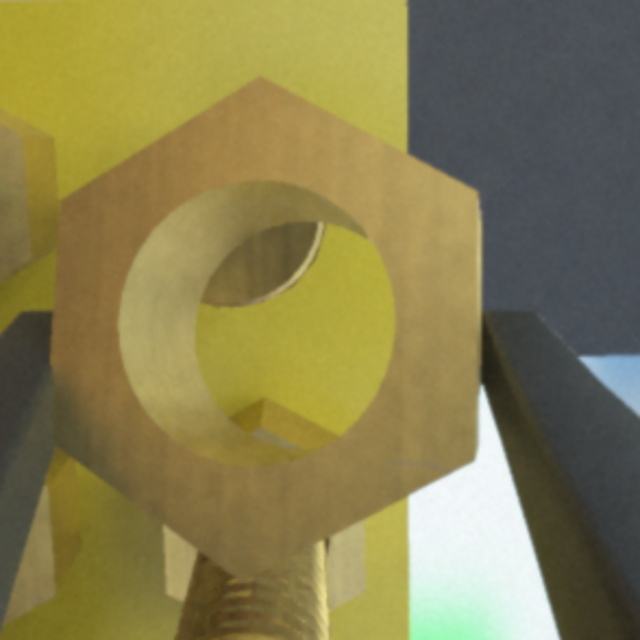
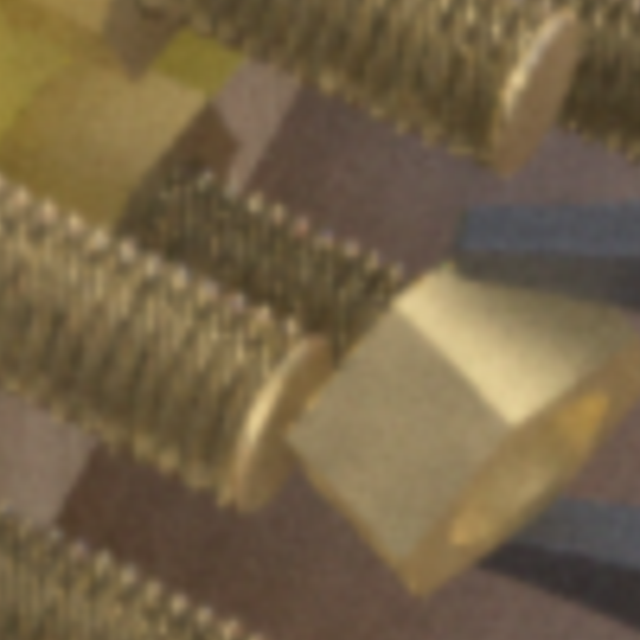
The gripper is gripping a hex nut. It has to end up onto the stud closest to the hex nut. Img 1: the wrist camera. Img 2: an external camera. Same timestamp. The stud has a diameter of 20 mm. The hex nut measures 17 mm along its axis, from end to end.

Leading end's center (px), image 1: (302, 333)
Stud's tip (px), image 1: (227, 213)
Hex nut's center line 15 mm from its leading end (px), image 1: (258, 322)
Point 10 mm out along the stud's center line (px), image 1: (218, 221)
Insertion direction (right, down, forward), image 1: [0.03, -0.15, 0.99]
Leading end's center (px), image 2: (412, 346)
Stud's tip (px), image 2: (287, 427)
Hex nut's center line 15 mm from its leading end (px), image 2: (516, 454)
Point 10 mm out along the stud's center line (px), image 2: (375, 471)
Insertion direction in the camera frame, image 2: [-0.84, -0.36, 0.41]
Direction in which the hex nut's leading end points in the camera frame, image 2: [-0.64, -0.64, 0.43]
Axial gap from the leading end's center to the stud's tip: 7.7 mm
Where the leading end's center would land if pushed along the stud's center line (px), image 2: (345, 313)
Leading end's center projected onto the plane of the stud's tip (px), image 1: (302, 317)
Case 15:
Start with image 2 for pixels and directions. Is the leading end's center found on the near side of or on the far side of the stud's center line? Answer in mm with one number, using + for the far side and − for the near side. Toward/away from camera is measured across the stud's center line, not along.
1.1
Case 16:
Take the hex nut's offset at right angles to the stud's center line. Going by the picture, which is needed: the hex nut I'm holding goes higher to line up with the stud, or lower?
lower
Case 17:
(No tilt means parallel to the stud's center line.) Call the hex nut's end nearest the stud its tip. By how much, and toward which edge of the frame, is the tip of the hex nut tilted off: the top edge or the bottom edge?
19.8° toward the top edge
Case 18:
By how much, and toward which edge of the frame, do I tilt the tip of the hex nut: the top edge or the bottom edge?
19.8° toward the bottom edge
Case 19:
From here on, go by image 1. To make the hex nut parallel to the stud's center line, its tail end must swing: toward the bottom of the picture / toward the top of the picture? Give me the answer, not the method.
Down
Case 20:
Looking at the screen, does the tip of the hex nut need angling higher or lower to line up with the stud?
Higher
